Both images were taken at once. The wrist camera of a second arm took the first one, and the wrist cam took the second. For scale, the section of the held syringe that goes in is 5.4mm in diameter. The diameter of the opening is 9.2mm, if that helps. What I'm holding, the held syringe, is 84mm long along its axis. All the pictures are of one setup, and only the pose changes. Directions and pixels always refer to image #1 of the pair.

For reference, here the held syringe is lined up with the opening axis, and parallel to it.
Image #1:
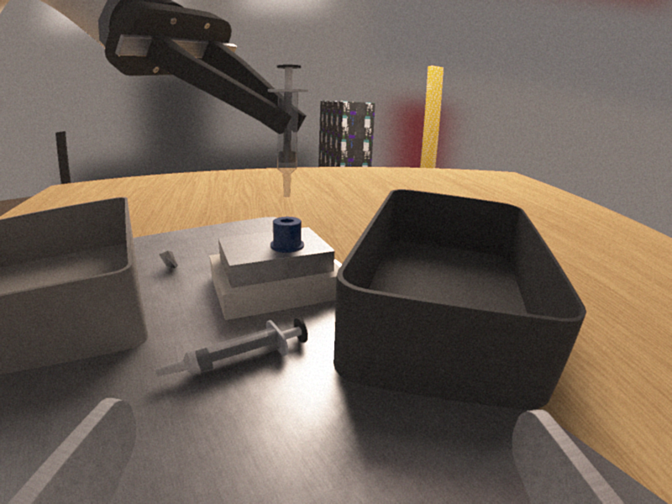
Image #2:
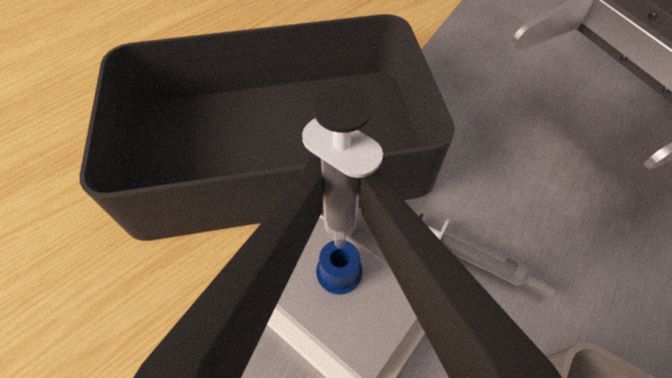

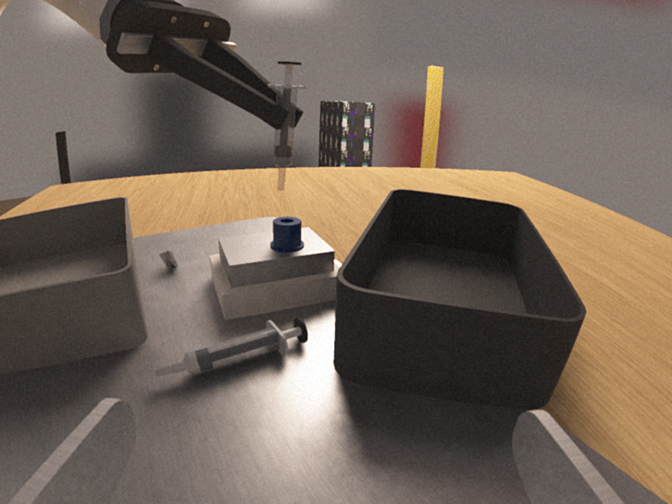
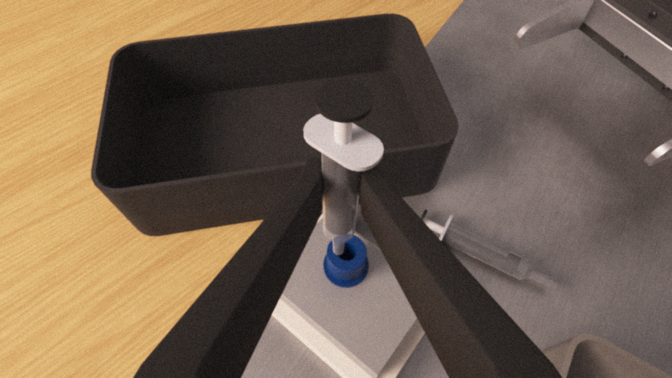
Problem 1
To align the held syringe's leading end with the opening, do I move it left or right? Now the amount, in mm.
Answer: Right, 4 mm
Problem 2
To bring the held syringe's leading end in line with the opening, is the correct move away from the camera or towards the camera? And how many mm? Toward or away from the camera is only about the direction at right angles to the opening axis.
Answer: Towards, 8 mm
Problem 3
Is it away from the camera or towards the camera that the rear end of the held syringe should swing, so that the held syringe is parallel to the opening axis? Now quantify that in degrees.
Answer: Away, 3°
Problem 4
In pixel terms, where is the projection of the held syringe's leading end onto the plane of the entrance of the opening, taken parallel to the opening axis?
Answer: (281, 217)

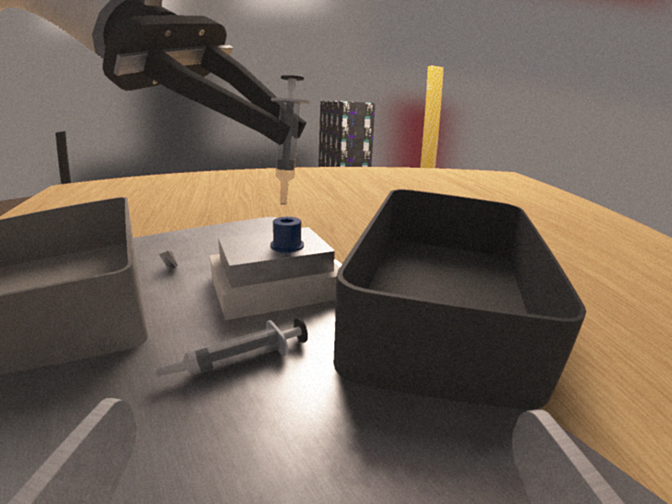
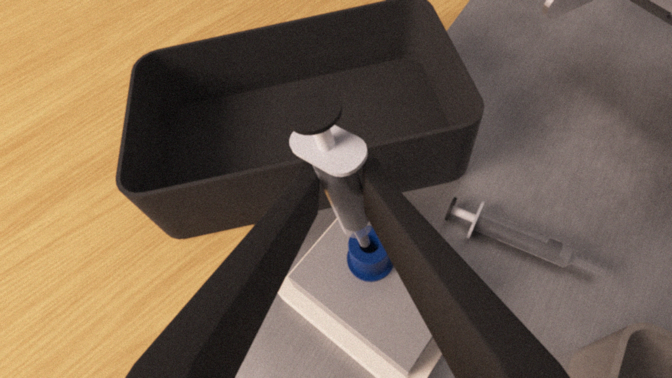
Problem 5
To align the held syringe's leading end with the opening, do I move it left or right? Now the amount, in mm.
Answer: Right, 2 mm
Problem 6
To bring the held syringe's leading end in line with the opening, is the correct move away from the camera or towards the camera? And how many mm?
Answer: Towards, 3 mm
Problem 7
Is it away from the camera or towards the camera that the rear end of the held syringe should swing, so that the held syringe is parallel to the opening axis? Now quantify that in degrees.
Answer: Towards, 5°
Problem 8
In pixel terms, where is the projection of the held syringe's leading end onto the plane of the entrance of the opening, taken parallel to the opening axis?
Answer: (283, 219)
